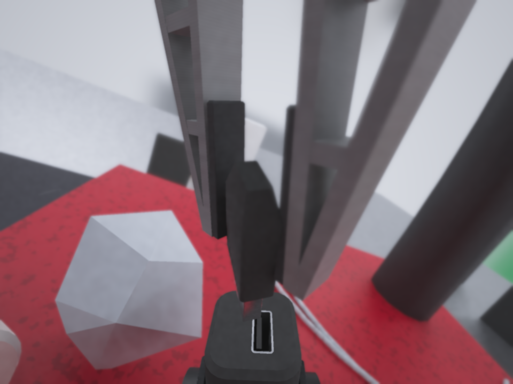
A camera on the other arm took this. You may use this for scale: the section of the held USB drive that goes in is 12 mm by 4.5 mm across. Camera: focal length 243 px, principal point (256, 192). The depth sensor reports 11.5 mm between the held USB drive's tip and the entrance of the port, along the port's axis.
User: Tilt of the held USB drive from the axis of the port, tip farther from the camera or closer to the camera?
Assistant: Farther
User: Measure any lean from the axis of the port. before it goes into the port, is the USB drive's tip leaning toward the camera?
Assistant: no
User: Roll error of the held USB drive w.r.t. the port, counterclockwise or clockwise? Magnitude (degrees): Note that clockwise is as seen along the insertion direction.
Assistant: Counterclockwise, 17°
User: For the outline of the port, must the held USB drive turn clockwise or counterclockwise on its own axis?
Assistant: Clockwise
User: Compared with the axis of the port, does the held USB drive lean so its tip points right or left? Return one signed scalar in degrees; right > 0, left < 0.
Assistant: -2
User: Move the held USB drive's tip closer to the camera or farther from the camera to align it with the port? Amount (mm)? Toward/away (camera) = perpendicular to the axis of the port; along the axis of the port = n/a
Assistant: Farther, 0.2 mm
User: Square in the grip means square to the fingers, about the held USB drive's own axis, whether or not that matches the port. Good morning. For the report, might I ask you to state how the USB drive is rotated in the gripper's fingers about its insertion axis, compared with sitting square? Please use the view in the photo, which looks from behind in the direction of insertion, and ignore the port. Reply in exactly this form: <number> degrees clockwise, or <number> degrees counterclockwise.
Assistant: 29 degrees clockwise
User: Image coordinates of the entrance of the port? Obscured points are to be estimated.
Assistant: (262, 330)
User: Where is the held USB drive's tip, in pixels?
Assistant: (246, 298)
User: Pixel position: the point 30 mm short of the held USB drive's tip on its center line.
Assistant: (251, 205)
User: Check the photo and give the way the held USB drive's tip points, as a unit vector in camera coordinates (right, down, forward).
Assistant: [-0.05, 0.84, 0.54]
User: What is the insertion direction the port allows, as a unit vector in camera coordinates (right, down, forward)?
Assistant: [-0.03, 0.93, 0.36]
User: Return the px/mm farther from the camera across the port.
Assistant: 3.2
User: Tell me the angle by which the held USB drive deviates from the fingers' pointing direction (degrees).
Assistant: 11°
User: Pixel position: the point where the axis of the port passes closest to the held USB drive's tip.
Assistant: (264, 298)
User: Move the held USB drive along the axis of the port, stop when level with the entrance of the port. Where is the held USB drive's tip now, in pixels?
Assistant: (245, 330)
